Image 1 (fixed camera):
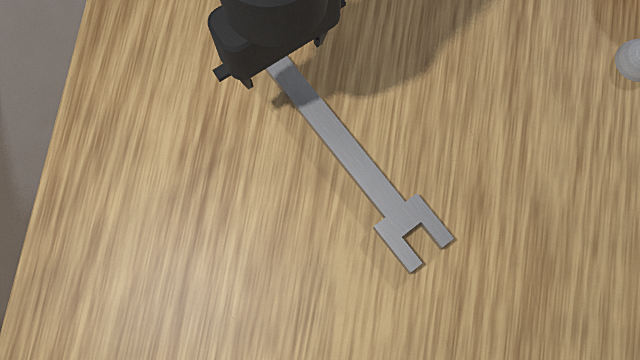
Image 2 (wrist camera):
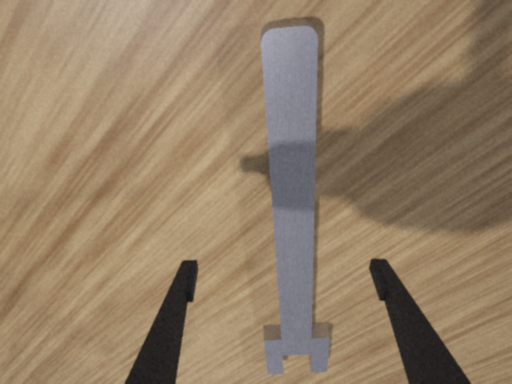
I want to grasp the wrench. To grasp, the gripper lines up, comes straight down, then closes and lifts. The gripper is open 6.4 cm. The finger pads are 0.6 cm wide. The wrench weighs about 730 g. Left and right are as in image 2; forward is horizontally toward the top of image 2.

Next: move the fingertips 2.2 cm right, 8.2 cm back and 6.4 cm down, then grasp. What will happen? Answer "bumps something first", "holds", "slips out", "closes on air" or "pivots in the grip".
holds

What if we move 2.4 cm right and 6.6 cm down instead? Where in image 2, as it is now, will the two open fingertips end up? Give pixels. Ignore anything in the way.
(259, 168) and (382, 166)

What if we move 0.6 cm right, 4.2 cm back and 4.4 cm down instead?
(227, 254) and (345, 253)

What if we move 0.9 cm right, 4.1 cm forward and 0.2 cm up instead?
(213, 175) and (426, 173)
